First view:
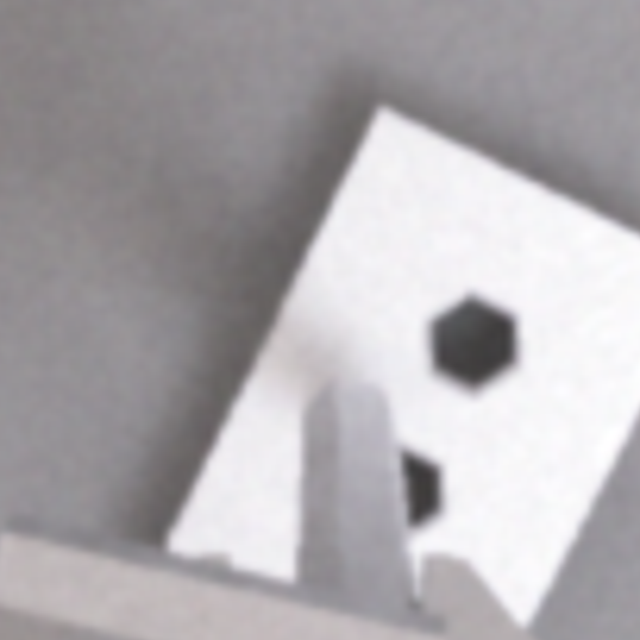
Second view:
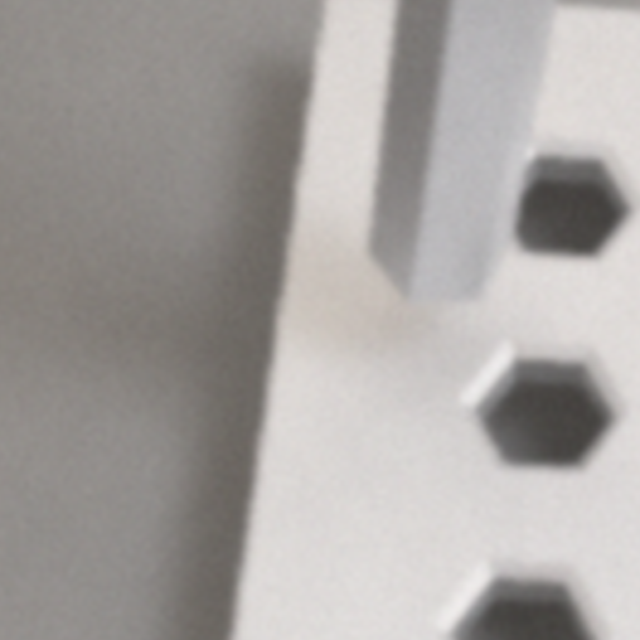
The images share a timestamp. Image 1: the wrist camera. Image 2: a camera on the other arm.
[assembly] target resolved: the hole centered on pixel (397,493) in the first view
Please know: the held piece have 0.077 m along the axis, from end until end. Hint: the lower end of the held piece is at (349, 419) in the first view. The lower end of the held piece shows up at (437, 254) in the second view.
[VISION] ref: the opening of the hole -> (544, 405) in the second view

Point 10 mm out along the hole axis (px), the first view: (388, 513)
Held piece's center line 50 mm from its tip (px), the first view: (356, 570)
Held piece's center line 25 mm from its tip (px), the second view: (473, 23)
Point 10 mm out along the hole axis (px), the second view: (542, 326)
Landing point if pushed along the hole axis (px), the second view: (443, 320)
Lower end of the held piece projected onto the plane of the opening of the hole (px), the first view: (358, 406)

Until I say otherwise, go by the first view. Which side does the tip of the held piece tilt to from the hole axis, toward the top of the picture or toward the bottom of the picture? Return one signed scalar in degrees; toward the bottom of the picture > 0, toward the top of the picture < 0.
-3.5

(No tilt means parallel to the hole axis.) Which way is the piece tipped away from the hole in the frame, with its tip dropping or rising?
rising

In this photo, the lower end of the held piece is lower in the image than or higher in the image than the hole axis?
Higher

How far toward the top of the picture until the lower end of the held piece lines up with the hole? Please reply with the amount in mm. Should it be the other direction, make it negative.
-8.9

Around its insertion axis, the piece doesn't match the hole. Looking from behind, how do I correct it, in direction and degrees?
Clockwise by 11.7°

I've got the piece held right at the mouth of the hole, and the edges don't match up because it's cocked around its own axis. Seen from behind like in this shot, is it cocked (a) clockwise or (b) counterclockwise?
b

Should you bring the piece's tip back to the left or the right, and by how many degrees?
The right, 6.6°
